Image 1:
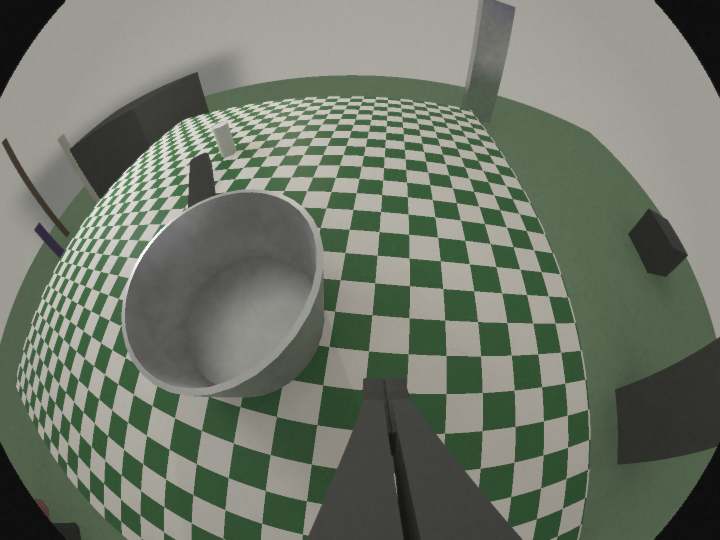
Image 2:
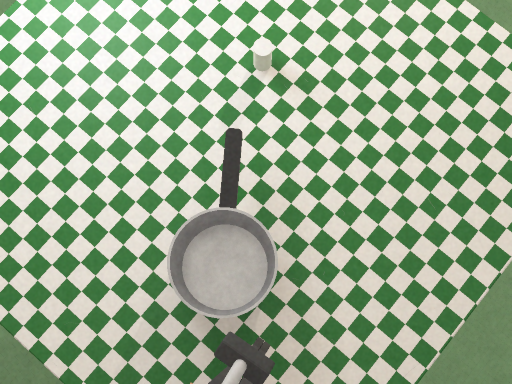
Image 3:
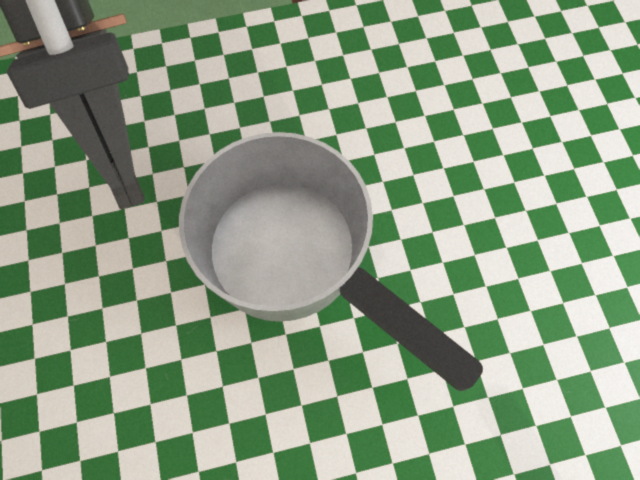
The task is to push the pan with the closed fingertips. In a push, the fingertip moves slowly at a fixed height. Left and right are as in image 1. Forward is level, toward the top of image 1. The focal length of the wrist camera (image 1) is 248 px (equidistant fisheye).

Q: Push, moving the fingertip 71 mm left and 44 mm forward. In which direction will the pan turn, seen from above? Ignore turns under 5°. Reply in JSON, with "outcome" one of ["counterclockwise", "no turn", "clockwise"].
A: {"outcome": "no turn"}

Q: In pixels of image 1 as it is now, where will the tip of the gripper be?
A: [252, 303]

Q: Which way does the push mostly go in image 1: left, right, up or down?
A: left
